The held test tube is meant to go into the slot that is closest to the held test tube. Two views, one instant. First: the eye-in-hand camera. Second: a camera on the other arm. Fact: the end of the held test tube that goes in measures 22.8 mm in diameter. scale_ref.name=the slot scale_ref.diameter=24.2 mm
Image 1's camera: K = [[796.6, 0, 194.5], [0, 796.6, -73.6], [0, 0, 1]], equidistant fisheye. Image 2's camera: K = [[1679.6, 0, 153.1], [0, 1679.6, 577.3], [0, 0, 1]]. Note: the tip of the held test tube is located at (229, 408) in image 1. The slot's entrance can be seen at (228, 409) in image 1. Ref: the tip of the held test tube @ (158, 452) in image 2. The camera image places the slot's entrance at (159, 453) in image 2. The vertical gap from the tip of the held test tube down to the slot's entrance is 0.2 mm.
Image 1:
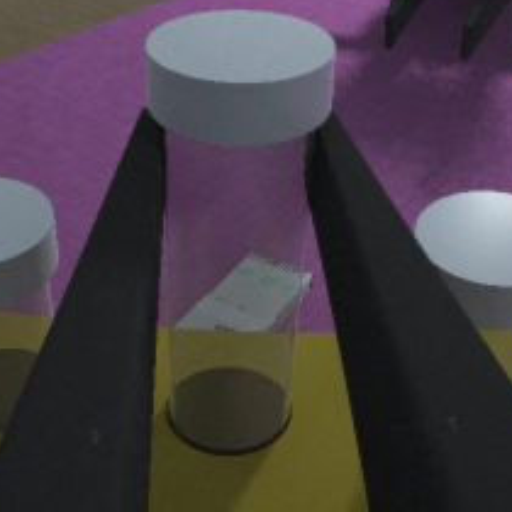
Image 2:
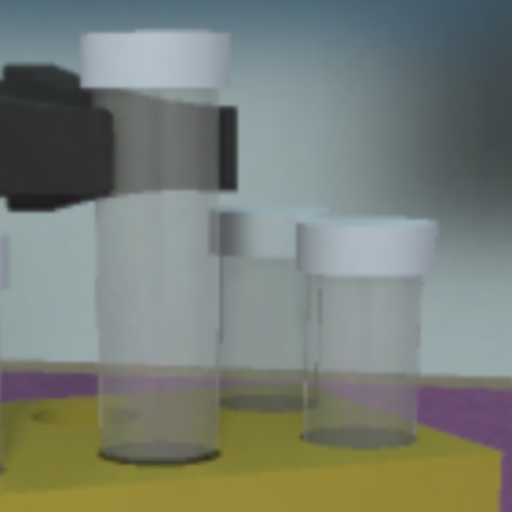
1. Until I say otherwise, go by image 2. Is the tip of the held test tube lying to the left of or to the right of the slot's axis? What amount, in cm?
0.02 cm left
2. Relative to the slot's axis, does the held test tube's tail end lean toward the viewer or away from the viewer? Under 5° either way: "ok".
ok
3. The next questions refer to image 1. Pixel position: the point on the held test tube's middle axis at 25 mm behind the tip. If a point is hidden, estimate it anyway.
(233, 316)
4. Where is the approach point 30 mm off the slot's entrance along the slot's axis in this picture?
(230, 296)
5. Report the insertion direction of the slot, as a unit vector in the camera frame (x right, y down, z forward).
[0.01, 0.97, 0.24]
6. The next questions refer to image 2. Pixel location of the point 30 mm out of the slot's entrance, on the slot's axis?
(159, 298)
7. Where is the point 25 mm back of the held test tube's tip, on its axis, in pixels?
(157, 323)
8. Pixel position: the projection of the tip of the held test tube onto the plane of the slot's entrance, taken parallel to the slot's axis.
(158, 453)
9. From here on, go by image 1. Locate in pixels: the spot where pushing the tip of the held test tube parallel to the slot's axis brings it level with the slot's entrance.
(229, 409)
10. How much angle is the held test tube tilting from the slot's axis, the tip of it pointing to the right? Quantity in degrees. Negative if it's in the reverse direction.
-1
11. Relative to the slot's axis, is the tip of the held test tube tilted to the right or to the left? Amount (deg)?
1° left
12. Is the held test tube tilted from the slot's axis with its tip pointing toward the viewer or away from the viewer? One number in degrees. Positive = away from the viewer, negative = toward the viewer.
0
